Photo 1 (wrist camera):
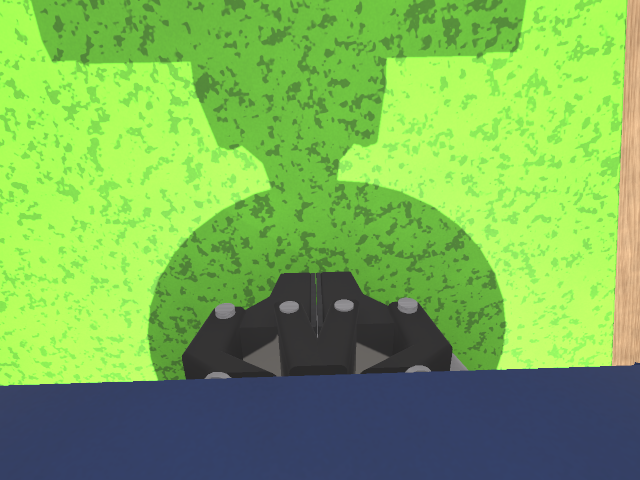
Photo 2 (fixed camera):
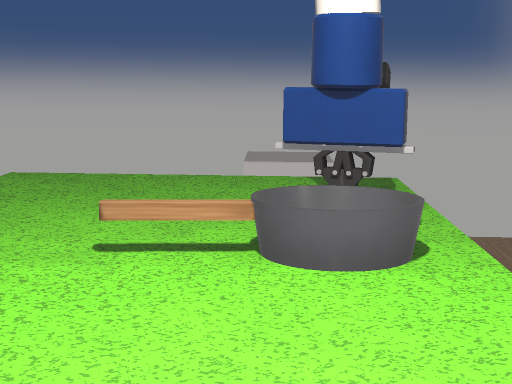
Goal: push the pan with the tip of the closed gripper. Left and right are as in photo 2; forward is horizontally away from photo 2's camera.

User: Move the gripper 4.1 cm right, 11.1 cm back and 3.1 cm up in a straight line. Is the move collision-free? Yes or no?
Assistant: No
